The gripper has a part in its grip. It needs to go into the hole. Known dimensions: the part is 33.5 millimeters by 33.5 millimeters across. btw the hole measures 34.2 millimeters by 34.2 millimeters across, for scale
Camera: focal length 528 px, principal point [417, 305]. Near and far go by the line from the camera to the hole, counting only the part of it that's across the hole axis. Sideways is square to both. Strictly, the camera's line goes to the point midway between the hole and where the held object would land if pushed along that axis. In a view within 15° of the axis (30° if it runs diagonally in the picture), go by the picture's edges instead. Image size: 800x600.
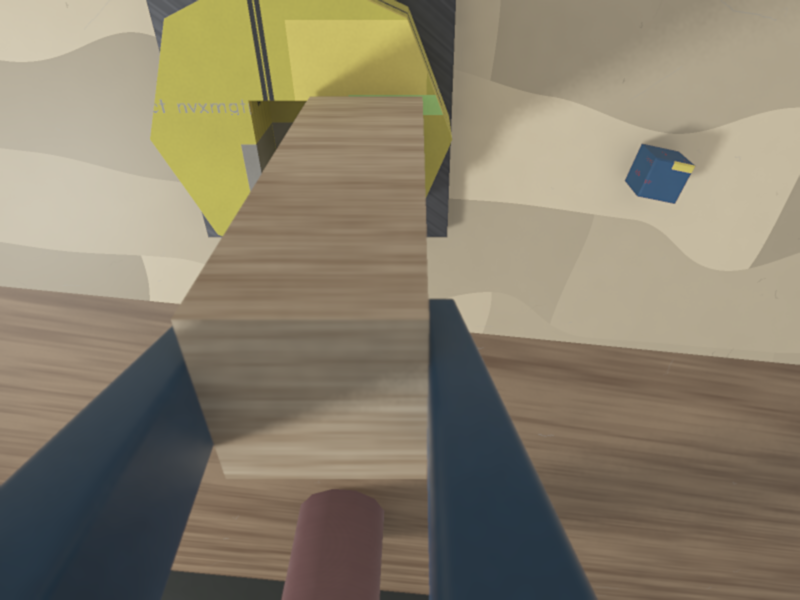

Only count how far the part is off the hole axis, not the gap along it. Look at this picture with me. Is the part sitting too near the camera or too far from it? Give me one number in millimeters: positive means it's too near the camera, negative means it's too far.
+9.0 mm

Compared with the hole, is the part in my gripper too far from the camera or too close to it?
It's too close to the camera.

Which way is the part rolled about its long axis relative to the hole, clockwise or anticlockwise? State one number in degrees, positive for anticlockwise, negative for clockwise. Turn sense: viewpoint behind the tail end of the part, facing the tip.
0
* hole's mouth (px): [311, 155]
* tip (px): [369, 151]
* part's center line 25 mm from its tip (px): [362, 183]
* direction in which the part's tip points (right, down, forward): [0.00, -0.59, 0.81]
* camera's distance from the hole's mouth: 17.9 cm
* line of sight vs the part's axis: 20 degrees
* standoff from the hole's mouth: 1.8 mm
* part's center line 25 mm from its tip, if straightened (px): [362, 183]
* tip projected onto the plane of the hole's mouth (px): [369, 149]
